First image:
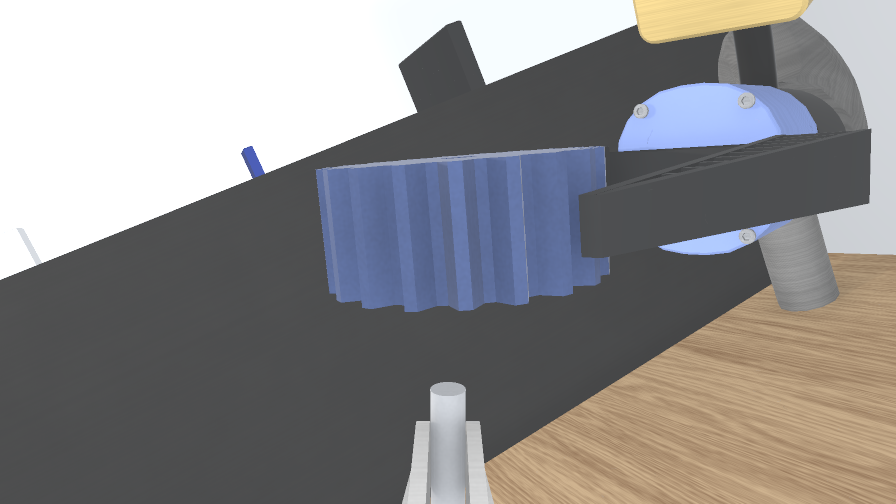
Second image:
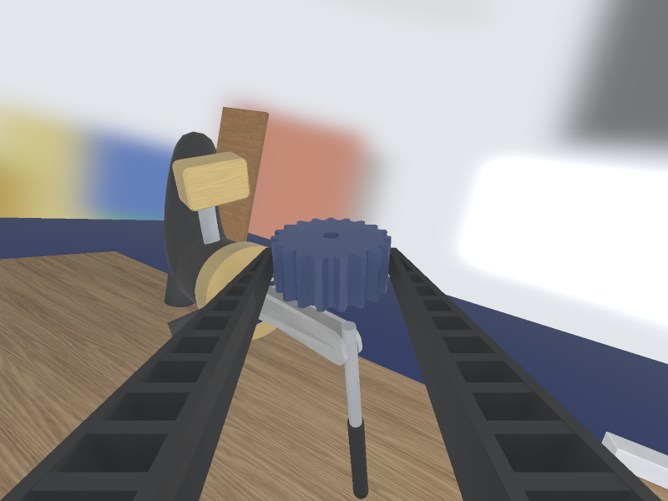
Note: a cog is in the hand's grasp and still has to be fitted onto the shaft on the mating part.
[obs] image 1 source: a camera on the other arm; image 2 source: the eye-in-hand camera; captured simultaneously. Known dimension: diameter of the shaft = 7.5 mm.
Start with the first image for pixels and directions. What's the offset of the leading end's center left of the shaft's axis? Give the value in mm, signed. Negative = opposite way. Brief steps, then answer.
Leading end at (468, 275), shaft at (447, 388)
Gap along the axis ≈ 25.8 mm
Pushed straight on, it lands at (467, 400)
Its miss has a component of 19.5 px right
Scale that way ≈ 4.84 px/mm
Offset = 19.5 / 4.84 = 4.0 mm
Answer: -4.0

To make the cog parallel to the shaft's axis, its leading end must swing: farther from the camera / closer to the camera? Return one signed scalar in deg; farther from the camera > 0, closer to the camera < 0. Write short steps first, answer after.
If it were straight, the cog would be seen about 77° from end-on
It's seen about 79° from end-on
Its rear end leans 79 - 77 = 2° farther from the camera, so its leading end points closer to the camera
Answer: 2

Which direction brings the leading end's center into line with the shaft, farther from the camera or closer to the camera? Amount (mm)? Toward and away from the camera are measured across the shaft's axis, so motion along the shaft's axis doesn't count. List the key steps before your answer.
The first image: leading end at (468, 275), shaft at (447, 388)
The second image: leading end at (331, 280), shaft at (348, 325)
Let g be the gap along the axis, d the offset away from the first image's camera, and s the offset to the right in the first image
s ≈ 4.0 mm
In the first image it looks 21.5 mm out along the axis: 0.92 g + 0.39 d - 0.01 s = 21.5
In the second image it looks 21.5 mm out along the axis: 0.79 g - 0.47 d - 0.39 s = 21.5
Solving: g = 25.8 mm, d = -5.7 mm
Answer: Farther, 5.7 mm

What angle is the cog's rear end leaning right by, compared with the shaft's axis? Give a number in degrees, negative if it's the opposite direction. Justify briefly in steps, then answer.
Leading end at (468, 275)
20 mm back along its center line: (460, 172)
If it were straight, that would be at (468, 172)
The difference has a component of 8.4 px left
At about 5.28 px/mm, that's 8.4 / 5.28 = 1.6 mm
Its rear end leans asin(1.6 / 20) = 5° that way, so its leading end points right
Answer: -5
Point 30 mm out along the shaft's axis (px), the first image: (447, 249)
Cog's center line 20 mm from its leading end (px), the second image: (331, 241)
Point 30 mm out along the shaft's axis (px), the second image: (344, 273)
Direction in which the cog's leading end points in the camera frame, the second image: [0.00, 0.92, 0.38]
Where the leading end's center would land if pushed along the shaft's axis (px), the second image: (335, 324)

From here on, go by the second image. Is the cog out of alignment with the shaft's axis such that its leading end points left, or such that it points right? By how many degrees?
Left, 5°

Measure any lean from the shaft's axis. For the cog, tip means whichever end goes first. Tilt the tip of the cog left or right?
Right

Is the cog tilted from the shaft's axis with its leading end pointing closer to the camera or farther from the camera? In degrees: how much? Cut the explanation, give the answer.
Closer, 1°
